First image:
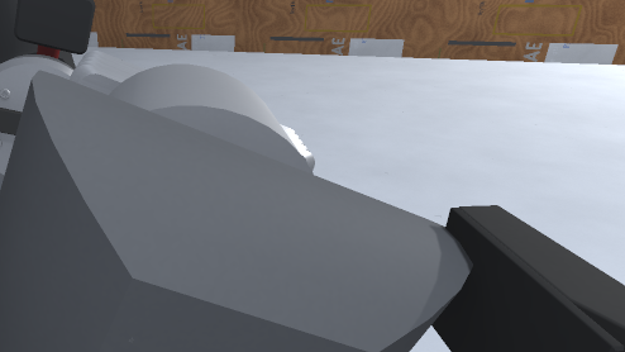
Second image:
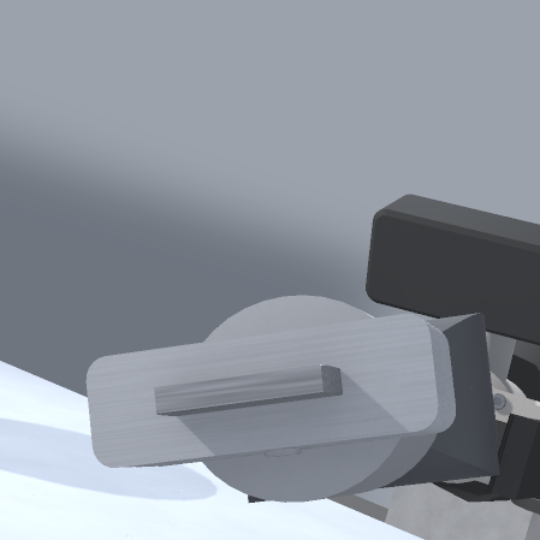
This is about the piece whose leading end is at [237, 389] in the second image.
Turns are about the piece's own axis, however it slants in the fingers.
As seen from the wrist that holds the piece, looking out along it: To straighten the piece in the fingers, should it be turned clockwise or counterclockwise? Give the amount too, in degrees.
Counterclockwise, 24 degrees
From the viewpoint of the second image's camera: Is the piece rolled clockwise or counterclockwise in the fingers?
Counterclockwise
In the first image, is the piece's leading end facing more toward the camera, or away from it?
Away
